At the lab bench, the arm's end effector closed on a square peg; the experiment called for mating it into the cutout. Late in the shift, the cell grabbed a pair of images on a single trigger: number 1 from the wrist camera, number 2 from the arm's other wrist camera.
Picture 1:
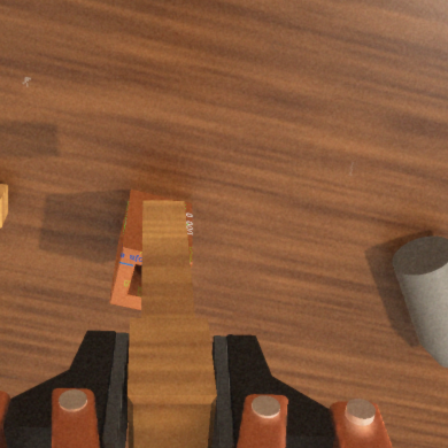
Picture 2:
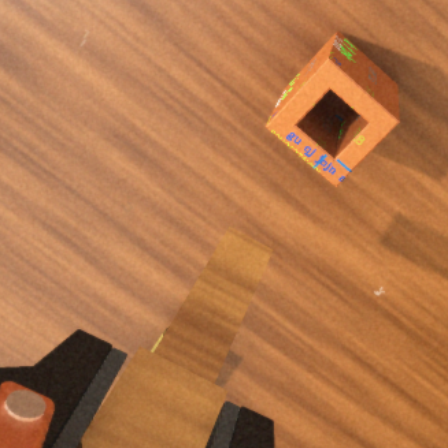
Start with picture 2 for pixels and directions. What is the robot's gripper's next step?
Tilt the square peg's rear end 3° right, pivoting on its tip. Twist it 13° clockwise, as seen from its rear end. Shift the square peg 10.1 mm right and 30.7 mm towards the camera. Then slide it straight in.
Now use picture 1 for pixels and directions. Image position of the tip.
[163, 218]
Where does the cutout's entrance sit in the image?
[149, 284]
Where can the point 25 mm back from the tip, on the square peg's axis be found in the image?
[165, 270]
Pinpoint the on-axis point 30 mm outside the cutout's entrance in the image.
[144, 347]
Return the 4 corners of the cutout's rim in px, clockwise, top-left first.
[135, 264], [172, 273], [163, 303], [127, 295]
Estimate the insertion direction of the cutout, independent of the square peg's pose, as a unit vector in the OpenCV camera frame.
[0.03, -0.62, 0.78]
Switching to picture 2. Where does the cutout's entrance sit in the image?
[332, 124]
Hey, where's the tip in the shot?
[240, 256]
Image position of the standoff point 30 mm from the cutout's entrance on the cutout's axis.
[322, 168]
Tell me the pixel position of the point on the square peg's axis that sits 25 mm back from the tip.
[211, 313]
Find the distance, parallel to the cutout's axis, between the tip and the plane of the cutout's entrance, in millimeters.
15.3 mm
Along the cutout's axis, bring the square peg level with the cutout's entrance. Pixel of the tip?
[251, 228]
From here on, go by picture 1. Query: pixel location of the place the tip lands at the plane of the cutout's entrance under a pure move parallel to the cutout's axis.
[164, 191]
